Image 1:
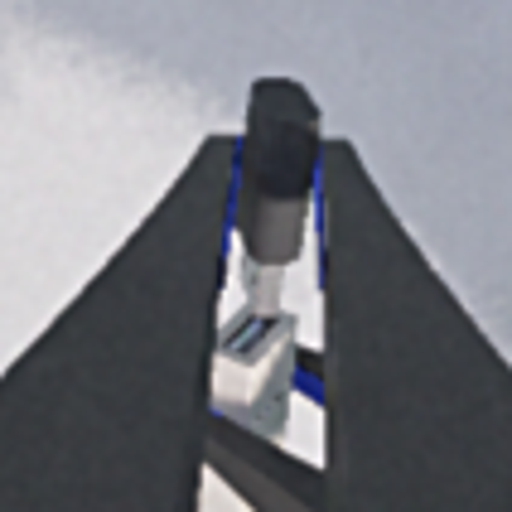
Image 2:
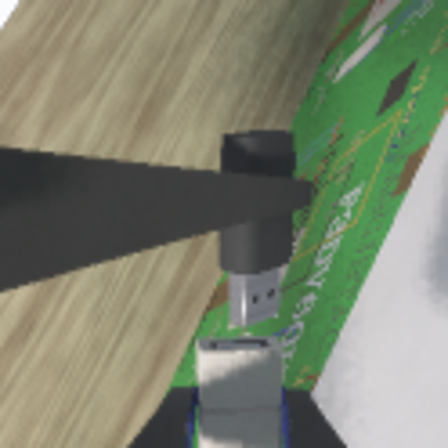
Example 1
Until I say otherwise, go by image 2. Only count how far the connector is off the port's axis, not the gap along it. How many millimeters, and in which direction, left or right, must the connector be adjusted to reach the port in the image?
3.2 mm, left
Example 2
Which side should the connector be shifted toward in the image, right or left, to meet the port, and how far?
Left, 3.2 mm
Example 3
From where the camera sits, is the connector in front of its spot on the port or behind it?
behind
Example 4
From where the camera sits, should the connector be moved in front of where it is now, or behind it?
in front
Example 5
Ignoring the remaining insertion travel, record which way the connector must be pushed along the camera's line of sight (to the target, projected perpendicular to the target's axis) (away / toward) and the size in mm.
Toward, 1.6 mm
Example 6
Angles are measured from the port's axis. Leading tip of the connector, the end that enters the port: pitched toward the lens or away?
Away
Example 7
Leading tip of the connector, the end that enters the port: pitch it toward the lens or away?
Toward the lens
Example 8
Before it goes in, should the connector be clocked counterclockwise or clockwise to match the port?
clockwise
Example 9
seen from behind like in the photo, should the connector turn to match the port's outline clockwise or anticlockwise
clockwise
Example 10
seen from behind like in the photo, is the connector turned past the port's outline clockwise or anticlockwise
anticlockwise
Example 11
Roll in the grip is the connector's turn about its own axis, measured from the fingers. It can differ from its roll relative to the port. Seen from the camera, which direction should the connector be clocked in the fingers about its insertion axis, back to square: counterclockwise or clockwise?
clockwise
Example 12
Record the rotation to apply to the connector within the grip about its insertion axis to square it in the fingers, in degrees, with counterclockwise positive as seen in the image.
-17°
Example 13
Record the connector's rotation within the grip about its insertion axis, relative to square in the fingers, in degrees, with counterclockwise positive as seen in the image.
+17°
